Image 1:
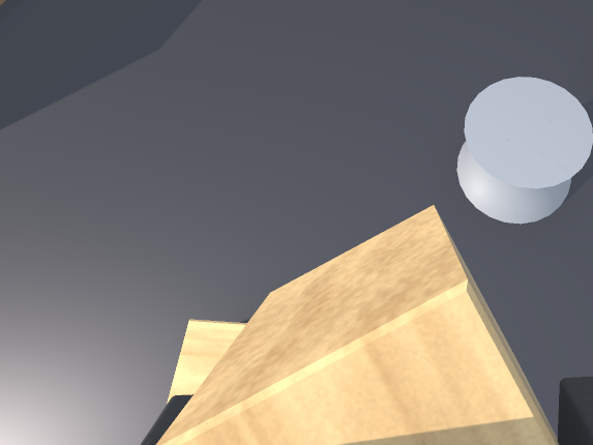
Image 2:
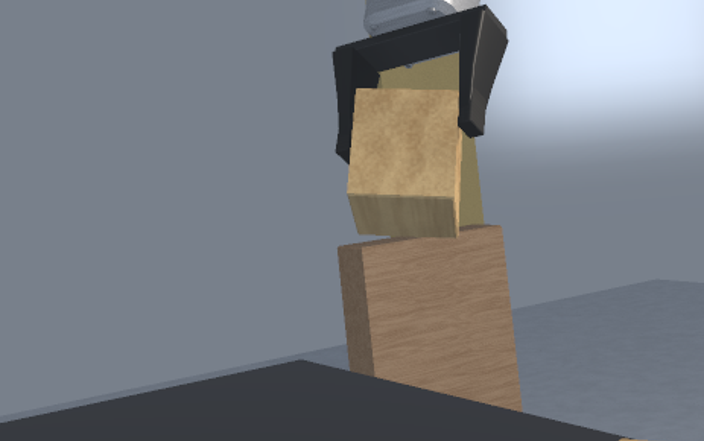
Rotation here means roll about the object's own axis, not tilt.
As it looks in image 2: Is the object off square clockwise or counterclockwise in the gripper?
clockwise
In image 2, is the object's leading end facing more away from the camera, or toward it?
toward
